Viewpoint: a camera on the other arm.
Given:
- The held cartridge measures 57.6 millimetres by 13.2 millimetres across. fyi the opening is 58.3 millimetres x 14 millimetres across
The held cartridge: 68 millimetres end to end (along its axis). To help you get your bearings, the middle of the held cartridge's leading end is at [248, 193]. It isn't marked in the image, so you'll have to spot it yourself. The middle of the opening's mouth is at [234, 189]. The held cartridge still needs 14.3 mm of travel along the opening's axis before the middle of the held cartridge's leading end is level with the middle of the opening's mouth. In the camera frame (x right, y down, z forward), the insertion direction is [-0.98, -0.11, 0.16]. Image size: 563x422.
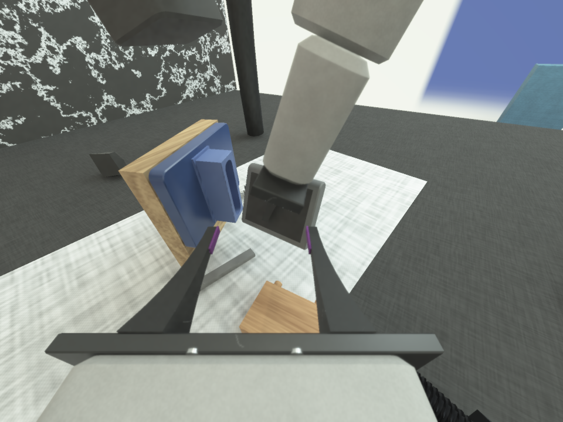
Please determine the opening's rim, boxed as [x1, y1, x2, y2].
[225, 160, 240, 214]
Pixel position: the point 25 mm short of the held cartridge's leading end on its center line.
[270, 201]
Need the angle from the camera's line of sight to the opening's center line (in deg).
66
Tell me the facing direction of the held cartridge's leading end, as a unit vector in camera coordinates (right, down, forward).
[-0.85, -0.32, 0.43]
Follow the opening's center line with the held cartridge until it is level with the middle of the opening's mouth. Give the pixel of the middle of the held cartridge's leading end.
[234, 192]
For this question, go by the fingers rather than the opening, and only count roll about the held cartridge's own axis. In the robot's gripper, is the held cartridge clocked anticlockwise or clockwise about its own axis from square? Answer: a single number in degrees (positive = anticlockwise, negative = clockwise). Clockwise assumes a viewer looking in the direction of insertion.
-25
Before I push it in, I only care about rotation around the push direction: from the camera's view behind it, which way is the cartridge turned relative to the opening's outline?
Clockwise
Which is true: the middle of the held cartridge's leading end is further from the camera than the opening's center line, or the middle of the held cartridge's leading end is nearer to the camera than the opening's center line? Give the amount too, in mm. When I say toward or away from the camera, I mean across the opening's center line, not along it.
Can't tell exactly from this view: probably between 1.0 mm nearer and 9.0 mm further. A closer look or another angle would help.
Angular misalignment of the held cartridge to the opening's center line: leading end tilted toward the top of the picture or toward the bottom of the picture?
up
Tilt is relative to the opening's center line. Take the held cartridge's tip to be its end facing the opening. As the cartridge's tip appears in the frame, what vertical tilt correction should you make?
Tip tilted down
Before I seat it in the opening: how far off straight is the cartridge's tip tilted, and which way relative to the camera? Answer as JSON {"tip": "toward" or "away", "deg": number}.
{"tip": "away", "deg": 18}
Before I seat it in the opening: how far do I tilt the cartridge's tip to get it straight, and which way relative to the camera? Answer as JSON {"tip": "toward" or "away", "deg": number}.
{"tip": "toward", "deg": 18}
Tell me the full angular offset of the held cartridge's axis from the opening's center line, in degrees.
21
